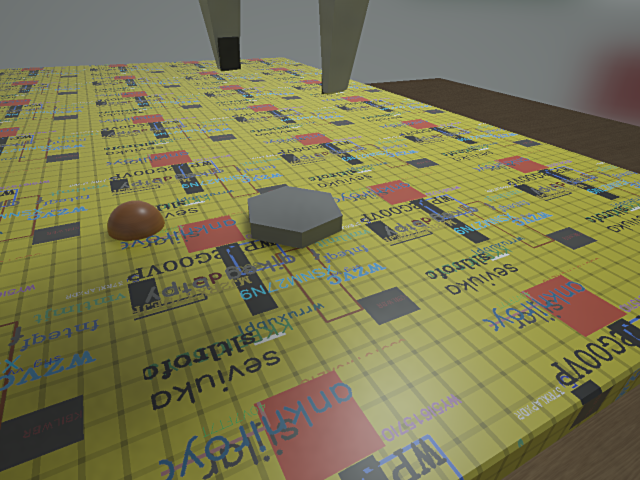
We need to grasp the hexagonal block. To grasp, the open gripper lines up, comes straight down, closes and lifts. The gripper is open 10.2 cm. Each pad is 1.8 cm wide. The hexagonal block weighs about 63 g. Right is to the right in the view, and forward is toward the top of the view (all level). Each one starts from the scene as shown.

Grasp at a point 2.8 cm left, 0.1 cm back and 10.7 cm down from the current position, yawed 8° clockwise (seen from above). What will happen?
It slips out as the fingers close.

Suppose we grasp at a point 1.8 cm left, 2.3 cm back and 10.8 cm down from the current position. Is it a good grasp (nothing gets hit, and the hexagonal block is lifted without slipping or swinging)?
No

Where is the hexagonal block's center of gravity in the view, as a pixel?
(293, 214)

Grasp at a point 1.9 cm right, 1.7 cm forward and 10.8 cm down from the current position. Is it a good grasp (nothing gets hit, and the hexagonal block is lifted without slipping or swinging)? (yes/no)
yes

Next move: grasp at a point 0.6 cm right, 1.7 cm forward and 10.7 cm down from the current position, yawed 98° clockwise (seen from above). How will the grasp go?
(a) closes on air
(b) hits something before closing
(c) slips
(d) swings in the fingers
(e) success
e

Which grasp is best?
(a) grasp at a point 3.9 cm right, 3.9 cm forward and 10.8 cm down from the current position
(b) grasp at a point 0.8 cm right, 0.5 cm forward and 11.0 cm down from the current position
(b)

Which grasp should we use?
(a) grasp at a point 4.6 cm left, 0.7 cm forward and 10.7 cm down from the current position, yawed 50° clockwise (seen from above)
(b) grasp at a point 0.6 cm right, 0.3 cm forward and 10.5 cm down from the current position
(b)

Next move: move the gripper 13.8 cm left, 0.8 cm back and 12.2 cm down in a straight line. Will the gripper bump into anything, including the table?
Yes

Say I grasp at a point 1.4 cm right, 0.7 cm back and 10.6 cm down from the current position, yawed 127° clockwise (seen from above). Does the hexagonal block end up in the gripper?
Yes.

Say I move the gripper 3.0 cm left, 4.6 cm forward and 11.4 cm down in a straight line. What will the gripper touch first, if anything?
The hexagonal block
